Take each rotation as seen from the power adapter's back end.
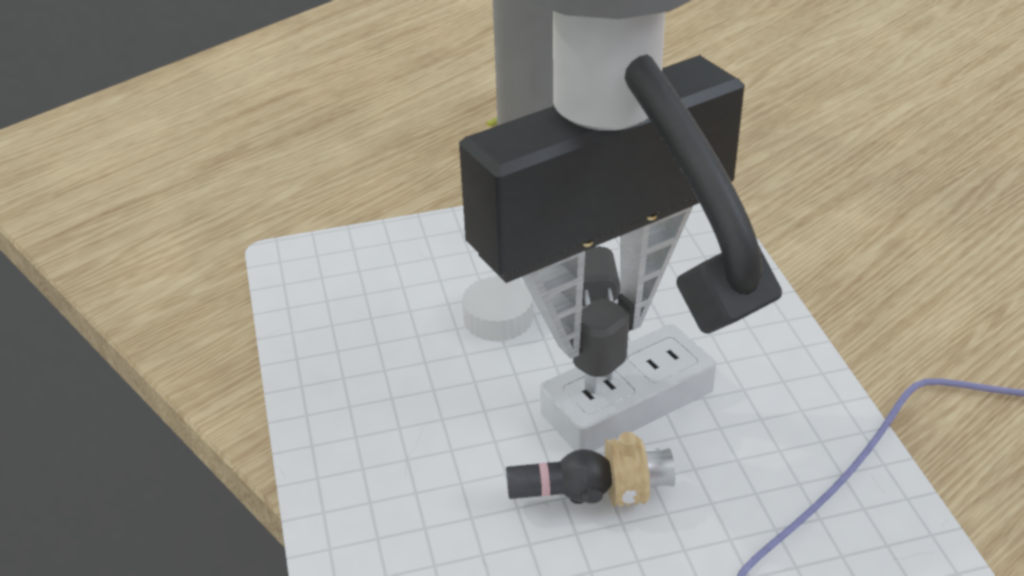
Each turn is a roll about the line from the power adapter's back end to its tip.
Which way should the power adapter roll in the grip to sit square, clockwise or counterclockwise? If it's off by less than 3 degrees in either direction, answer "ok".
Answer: clockwise
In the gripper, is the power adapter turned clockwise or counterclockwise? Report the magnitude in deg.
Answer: counterclockwise, 14 degrees
